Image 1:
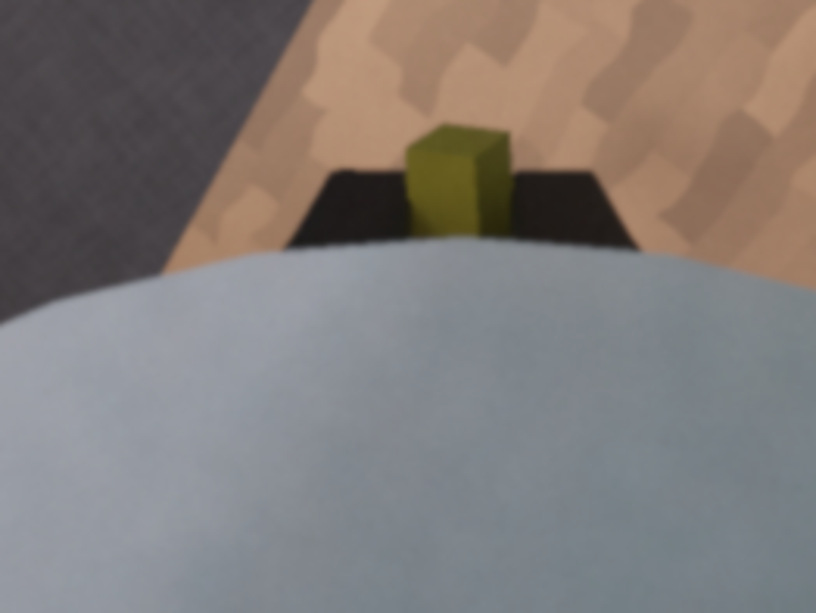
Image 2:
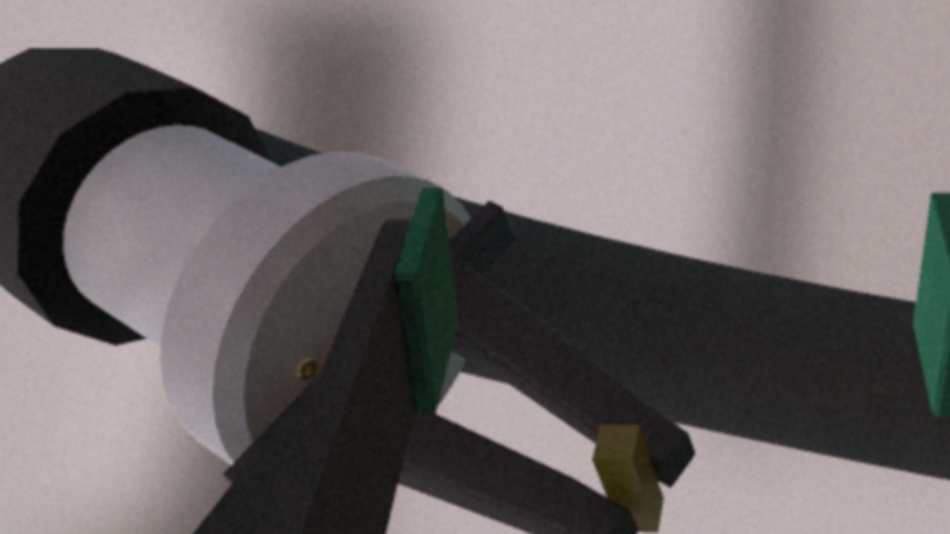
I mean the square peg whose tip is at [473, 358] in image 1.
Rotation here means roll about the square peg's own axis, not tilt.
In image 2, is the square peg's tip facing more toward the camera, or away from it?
toward

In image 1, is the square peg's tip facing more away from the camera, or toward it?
away

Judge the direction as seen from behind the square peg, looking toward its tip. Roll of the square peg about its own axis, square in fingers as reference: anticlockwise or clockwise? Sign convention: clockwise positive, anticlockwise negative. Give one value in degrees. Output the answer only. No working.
29
